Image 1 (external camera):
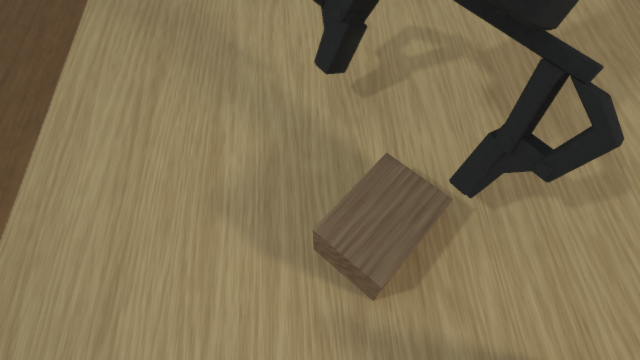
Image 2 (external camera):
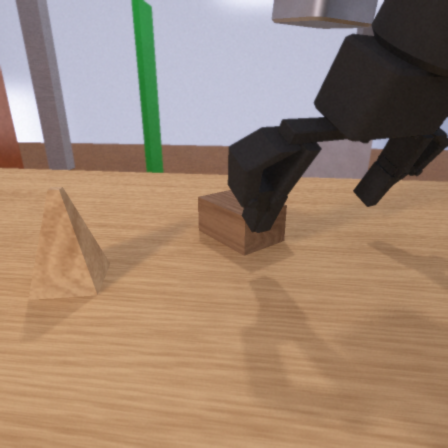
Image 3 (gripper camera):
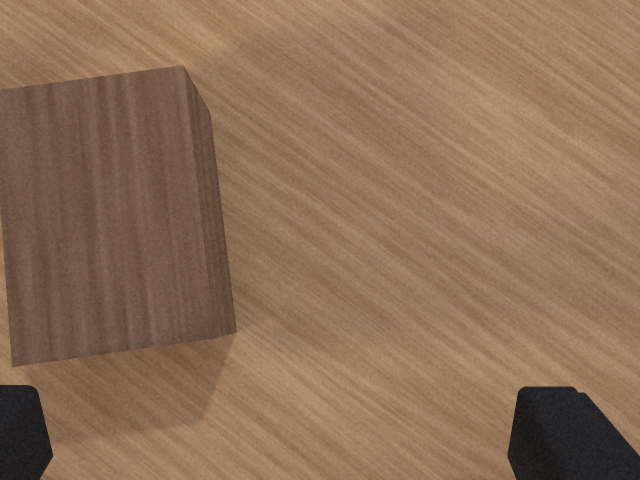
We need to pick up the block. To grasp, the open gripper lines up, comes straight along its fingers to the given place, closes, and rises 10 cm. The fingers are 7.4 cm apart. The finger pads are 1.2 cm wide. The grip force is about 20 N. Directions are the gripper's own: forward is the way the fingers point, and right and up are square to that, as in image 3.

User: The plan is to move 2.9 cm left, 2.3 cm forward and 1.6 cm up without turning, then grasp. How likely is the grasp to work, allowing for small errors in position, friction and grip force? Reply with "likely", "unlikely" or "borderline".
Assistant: likely

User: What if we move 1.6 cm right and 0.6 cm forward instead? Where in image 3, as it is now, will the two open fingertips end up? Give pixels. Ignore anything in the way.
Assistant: [158, 399] and [598, 400]
